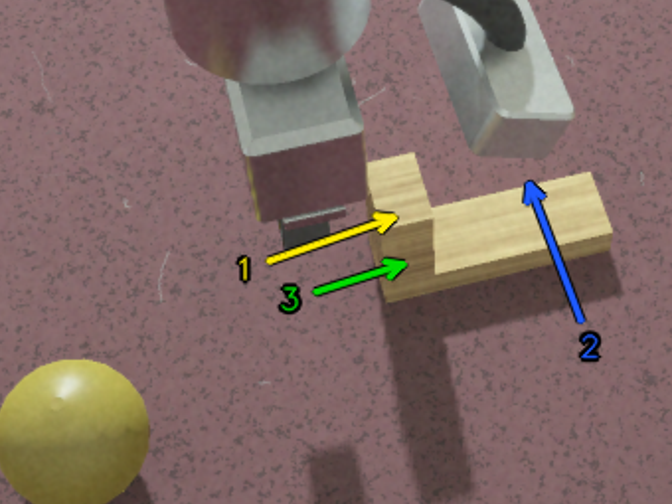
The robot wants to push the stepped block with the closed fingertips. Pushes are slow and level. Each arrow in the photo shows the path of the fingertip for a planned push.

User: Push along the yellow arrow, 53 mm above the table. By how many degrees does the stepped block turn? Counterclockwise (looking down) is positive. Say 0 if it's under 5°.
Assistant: 0
